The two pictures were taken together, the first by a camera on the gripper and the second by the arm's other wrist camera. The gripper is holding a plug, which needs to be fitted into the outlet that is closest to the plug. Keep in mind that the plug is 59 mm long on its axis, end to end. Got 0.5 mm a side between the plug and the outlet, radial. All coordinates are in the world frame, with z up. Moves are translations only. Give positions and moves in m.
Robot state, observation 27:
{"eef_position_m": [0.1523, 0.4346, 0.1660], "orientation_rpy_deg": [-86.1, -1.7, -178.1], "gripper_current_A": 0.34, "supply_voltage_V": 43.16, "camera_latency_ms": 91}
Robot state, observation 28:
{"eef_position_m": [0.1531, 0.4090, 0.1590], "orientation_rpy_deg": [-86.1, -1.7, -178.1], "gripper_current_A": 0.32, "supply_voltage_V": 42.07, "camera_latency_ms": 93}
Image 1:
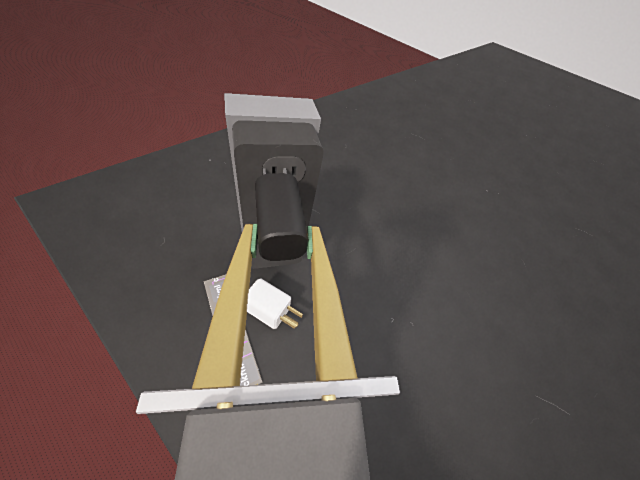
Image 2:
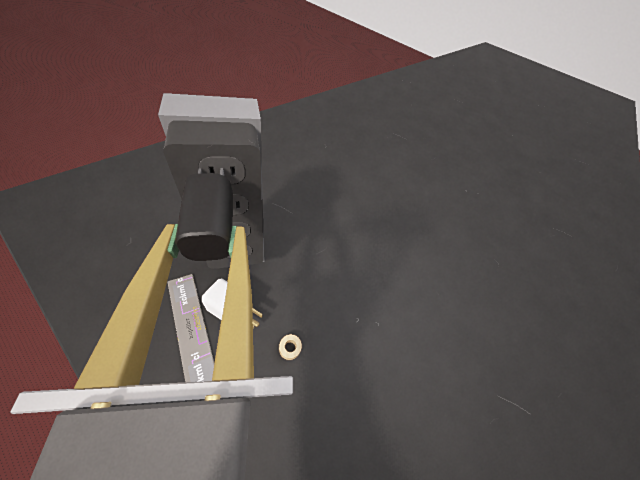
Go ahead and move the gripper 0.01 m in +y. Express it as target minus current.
[0.0000, 0.0100, 0.0000]
